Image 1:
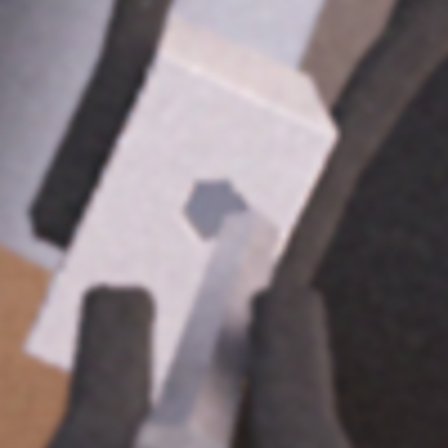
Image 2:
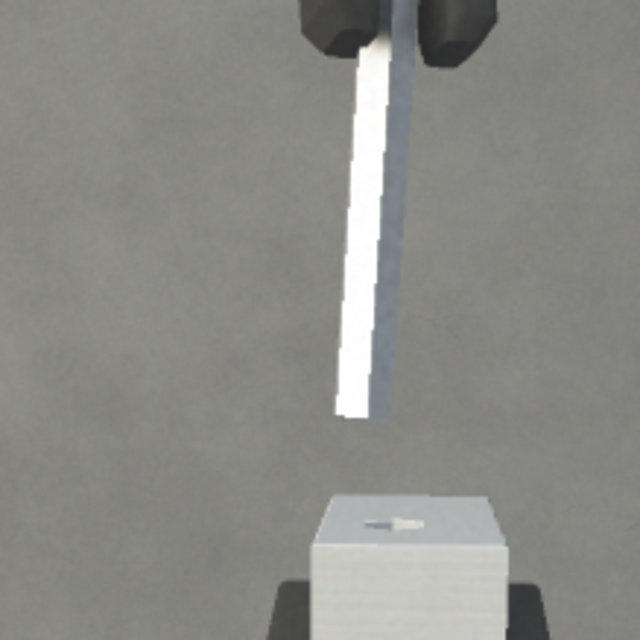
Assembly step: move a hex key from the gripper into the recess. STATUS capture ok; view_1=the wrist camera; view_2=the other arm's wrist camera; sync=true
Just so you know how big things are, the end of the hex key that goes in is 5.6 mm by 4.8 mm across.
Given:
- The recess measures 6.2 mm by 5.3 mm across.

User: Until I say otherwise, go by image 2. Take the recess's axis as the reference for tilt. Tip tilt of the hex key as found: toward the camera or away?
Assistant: As found, the tip is tilted 5° toward the camera.
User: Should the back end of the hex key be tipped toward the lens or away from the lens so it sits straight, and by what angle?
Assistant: Toward the lens, 5°
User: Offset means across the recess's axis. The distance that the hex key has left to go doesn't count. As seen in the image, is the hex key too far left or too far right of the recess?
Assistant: Too far left
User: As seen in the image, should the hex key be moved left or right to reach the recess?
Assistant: Right
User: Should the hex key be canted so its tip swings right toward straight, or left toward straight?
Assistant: Right
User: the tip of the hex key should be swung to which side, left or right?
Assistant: right
